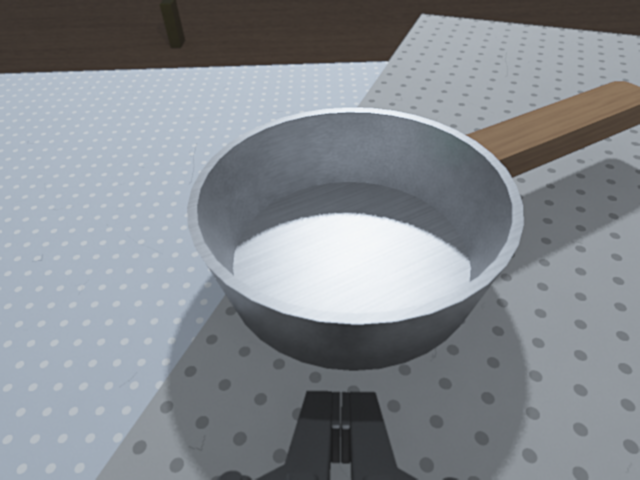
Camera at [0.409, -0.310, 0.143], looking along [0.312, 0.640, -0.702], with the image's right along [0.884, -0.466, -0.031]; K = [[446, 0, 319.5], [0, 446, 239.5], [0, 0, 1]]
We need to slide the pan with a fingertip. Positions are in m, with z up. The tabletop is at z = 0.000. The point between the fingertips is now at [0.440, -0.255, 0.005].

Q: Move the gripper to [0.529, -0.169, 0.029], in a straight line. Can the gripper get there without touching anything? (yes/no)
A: no

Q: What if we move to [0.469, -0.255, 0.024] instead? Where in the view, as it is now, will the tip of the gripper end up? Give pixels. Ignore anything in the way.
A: [422, 336]
